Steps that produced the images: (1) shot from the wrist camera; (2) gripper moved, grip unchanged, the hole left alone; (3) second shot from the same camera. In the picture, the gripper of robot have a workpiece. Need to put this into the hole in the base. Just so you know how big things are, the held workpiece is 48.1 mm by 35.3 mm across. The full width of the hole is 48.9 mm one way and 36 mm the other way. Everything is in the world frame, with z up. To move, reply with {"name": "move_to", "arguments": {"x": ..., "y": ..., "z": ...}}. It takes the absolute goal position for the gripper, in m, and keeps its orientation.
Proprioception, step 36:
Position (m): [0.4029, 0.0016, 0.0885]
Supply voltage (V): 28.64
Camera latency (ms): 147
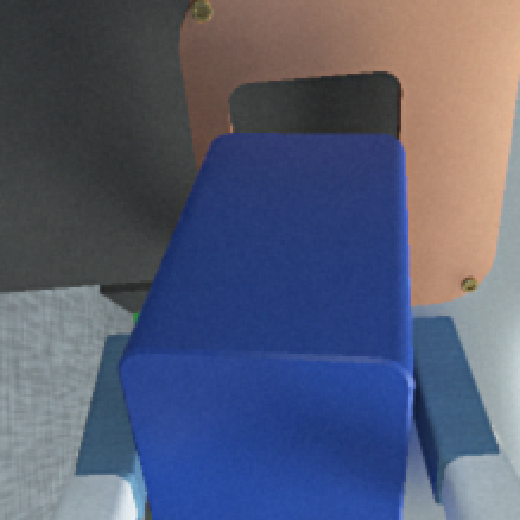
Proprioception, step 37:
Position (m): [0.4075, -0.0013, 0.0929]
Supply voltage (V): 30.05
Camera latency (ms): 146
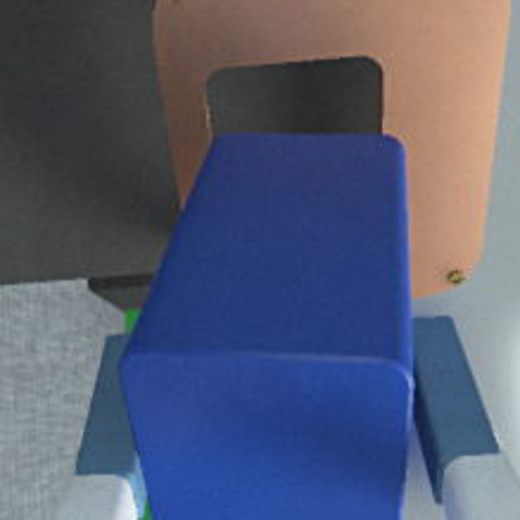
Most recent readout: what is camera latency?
146 ms
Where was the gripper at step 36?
[0.4029, 0.0016, 0.0885]
